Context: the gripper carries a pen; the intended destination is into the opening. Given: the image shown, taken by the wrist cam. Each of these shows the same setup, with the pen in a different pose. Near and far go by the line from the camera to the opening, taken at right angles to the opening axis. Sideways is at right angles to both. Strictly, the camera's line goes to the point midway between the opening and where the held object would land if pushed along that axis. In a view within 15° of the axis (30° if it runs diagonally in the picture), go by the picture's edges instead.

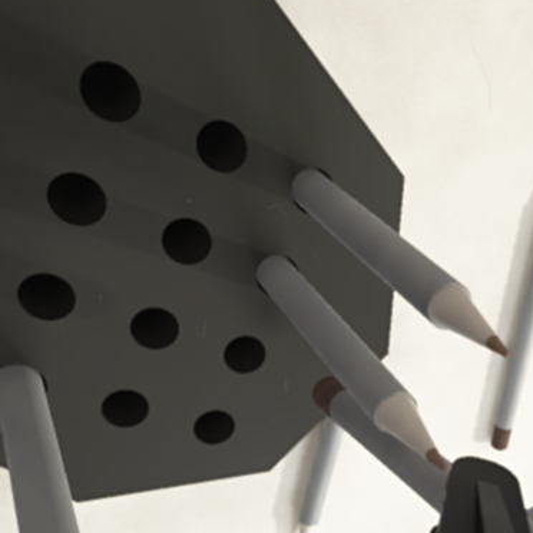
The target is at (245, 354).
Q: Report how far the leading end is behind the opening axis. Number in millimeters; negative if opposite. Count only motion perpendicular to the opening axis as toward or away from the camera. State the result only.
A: 6.6
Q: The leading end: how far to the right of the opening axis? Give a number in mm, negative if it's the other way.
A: 9.5
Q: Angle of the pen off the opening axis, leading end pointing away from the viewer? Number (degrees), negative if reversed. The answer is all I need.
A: 10.6
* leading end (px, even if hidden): (328, 392)

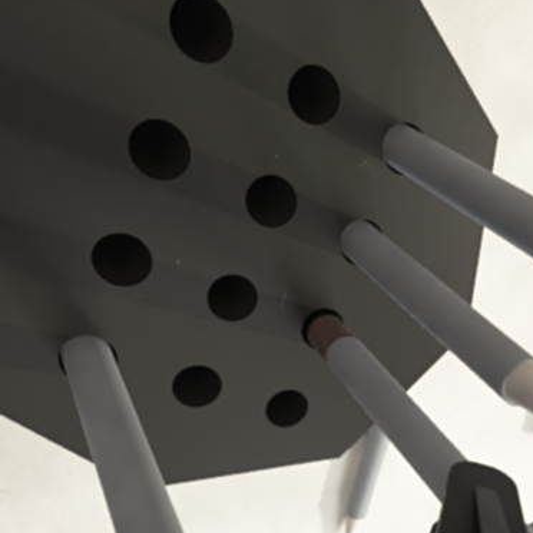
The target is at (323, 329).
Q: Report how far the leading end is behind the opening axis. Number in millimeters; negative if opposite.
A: 0.0
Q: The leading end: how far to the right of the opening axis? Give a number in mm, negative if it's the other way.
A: 0.0
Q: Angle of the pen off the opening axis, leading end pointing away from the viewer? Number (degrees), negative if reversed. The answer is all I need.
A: 0.0
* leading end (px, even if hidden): (324, 331)

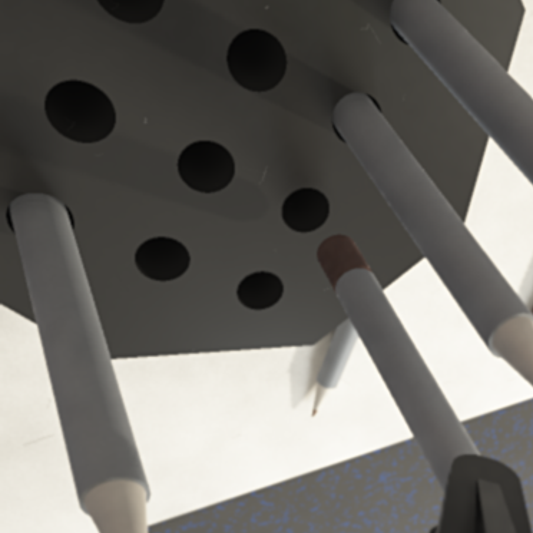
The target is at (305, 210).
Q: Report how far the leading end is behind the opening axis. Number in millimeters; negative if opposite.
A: 5.0
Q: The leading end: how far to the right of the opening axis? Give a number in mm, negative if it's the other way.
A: 1.0
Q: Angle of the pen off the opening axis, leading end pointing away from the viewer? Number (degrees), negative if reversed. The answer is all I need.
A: -1.1
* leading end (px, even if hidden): (334, 249)

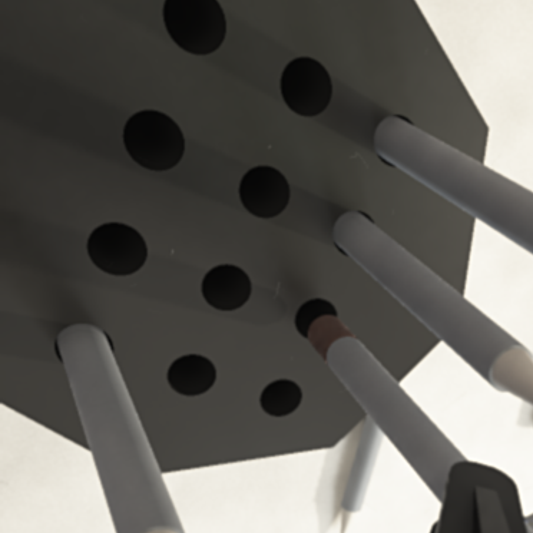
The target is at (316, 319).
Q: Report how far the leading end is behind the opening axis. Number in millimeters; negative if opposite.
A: 0.4
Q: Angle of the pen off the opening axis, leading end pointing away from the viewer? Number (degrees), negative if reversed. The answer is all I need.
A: 0.1
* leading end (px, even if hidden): (324, 331)

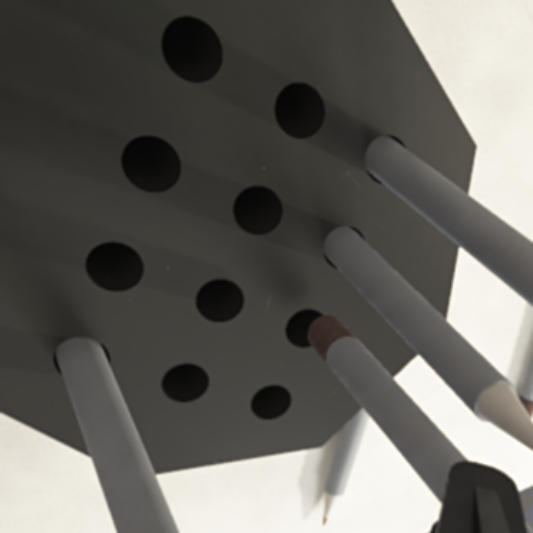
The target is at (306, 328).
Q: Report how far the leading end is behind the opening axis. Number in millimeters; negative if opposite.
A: -3.0
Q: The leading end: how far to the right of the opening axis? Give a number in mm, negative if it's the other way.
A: 2.6
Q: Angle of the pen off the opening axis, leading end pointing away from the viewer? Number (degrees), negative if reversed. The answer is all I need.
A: 3.7
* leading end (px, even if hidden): (324, 331)

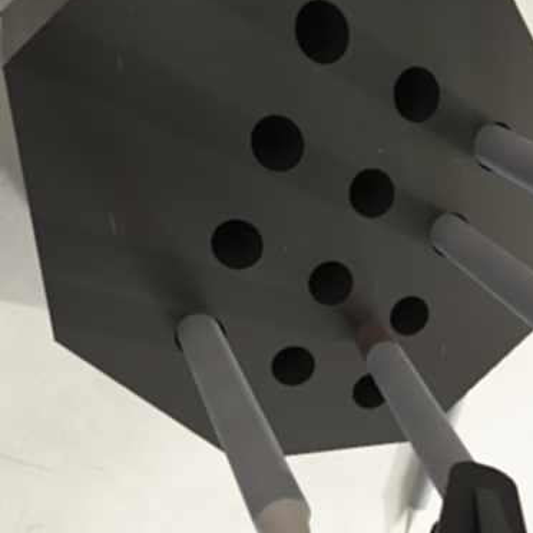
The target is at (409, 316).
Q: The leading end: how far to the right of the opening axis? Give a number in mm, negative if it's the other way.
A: -8.8
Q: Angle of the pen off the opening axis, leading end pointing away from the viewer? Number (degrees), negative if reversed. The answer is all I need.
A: 4.9
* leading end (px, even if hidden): (371, 337)

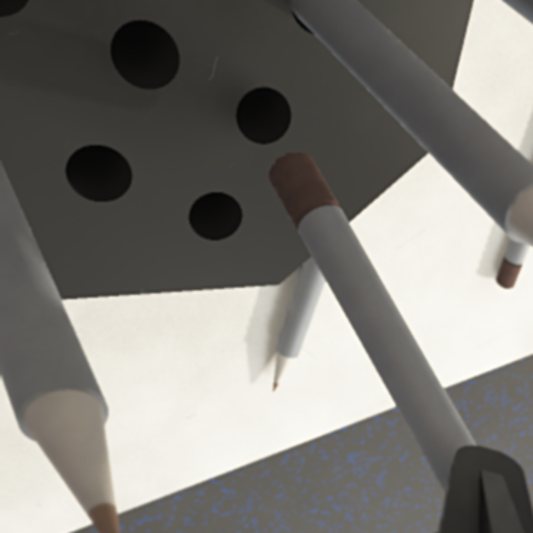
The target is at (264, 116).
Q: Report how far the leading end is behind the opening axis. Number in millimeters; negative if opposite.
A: 2.2
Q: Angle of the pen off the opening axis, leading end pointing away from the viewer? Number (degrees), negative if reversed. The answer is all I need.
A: -19.2
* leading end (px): (288, 165)

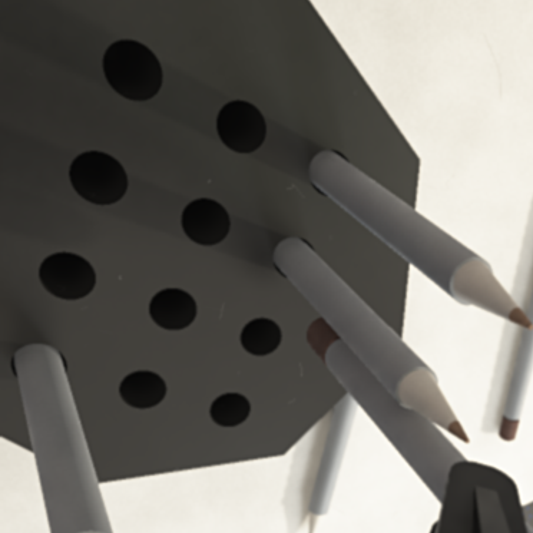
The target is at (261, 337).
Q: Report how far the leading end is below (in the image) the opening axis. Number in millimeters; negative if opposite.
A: -7.4
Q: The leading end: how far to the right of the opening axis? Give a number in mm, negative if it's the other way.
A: 8.4
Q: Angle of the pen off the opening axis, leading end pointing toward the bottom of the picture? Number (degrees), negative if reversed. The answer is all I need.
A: 0.1
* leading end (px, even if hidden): (323, 332)
